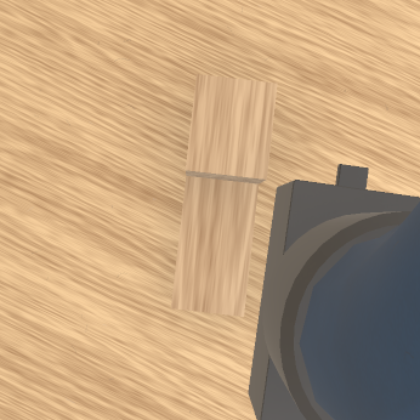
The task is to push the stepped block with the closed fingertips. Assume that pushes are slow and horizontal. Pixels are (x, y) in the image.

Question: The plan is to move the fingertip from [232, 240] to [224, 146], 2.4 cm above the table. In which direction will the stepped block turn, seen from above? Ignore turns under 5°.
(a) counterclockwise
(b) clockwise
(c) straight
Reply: c
